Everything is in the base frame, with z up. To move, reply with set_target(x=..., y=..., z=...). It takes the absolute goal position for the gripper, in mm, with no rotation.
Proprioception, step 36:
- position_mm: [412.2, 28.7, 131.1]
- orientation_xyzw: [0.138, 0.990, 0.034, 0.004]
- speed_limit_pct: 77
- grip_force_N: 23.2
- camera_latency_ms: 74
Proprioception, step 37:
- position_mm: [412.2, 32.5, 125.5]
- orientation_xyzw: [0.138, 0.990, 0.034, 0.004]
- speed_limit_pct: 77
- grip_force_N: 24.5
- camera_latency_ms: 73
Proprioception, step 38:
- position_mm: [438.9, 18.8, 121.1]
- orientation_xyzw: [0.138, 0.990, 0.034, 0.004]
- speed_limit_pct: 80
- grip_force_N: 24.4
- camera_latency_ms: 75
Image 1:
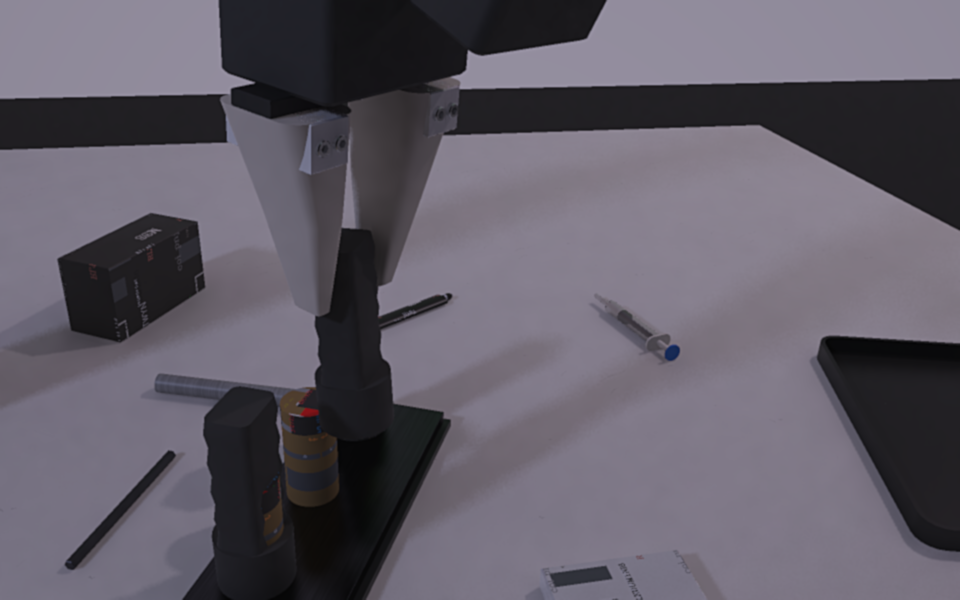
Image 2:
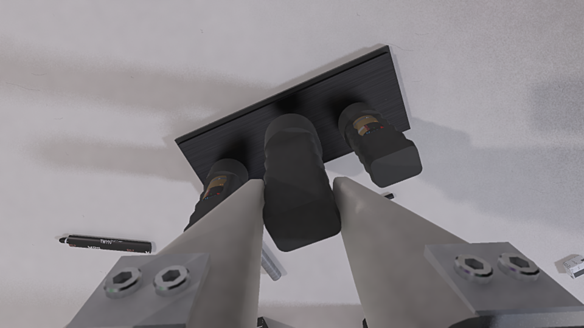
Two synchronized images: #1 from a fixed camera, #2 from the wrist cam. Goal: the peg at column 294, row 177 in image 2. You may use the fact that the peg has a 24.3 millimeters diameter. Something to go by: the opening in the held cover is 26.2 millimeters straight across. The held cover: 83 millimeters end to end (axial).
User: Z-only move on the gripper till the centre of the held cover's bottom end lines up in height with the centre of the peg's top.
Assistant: set_target(x=438.9, y=18.8, z=119.4)

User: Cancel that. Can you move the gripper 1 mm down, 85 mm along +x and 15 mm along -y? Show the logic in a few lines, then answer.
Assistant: Now at [438.9, 18.8, 121.1]
Move by [85.0, -15.0, -1.0]
x: 438.9 + 85.0 = 523.9
y: 18.8 - 15.0 = 3.8
z: 121.1 - 1.0 = 120.1
Answer: set_target(x=523.9, y=3.8, z=120.1)

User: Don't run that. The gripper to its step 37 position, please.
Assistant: set_target(x=412.2, y=32.5, z=125.5)
